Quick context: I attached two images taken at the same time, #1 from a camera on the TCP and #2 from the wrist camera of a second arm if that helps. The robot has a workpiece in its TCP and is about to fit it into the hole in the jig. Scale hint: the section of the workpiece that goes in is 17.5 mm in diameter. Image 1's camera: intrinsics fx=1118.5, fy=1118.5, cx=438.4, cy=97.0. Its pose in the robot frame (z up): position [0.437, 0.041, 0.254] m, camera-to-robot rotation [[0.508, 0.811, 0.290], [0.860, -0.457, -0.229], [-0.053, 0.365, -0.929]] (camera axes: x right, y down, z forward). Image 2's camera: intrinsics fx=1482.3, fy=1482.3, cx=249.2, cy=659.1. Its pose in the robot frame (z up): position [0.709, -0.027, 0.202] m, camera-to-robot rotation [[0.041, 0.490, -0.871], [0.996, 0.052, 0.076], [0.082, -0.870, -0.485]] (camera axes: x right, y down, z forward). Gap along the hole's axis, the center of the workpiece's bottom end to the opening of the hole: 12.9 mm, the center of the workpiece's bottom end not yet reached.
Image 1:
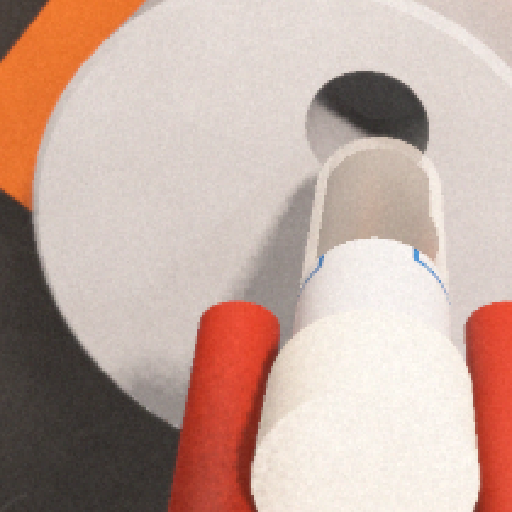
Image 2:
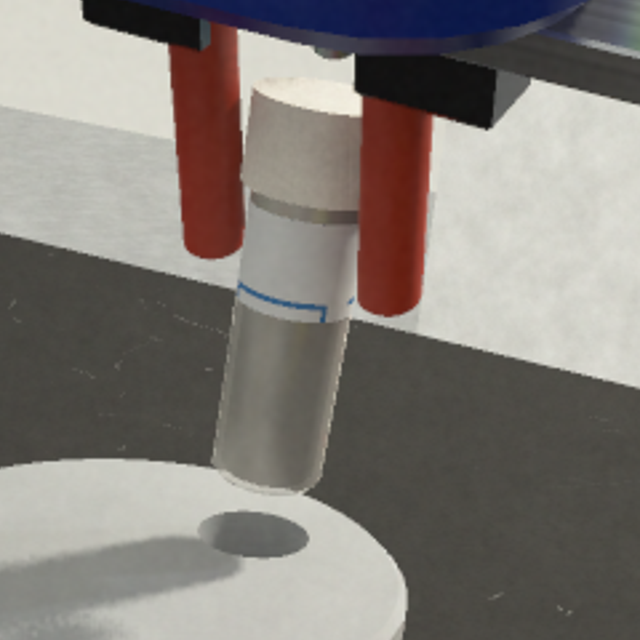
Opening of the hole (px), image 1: (367, 129)
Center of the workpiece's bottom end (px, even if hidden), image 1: (379, 190)
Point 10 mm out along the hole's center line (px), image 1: (359, 156)
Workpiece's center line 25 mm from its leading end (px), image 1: (374, 287)
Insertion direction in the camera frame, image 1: [0.05, -0.37, 0.93]
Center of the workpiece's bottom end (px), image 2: (265, 473)
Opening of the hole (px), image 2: (253, 533)
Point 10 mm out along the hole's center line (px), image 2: (258, 478)
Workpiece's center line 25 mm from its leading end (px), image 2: (290, 323)
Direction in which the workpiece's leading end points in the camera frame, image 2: [-0.14, 0.83, 0.53]
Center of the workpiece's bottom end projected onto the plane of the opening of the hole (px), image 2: (258, 546)
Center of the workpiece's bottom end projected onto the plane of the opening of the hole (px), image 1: (387, 152)

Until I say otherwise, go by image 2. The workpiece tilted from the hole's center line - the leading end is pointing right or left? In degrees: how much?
4° left

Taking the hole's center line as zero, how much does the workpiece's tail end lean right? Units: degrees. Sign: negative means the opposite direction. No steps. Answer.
+4

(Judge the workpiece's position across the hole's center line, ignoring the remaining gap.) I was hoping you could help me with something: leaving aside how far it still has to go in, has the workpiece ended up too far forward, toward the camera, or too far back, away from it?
forward

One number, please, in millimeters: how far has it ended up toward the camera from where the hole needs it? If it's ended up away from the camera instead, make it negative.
+4.7 mm

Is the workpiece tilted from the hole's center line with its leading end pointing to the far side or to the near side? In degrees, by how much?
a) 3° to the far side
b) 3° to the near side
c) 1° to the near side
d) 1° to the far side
a

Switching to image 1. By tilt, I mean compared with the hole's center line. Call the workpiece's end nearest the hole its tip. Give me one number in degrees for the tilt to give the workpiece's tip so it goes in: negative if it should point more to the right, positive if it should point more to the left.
-5°

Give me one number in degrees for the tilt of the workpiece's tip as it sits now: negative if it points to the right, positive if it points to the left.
+5°
